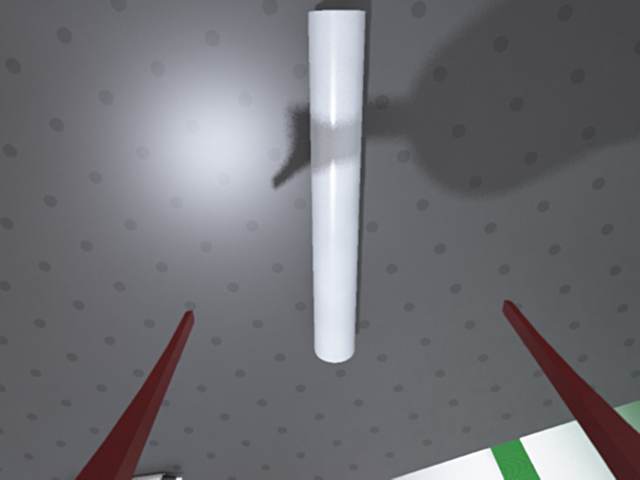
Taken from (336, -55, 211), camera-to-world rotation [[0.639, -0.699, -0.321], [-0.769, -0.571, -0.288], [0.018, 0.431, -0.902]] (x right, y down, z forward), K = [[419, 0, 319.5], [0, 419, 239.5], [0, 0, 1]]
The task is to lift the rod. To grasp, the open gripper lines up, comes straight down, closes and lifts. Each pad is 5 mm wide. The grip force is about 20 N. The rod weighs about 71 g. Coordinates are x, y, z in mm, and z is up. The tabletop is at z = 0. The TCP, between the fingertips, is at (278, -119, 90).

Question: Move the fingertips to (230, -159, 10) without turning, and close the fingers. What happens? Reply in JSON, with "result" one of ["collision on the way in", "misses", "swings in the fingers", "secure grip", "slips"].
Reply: {"result": "secure grip"}

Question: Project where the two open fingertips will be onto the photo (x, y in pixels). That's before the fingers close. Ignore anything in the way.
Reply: (242, 323) and (426, 317)
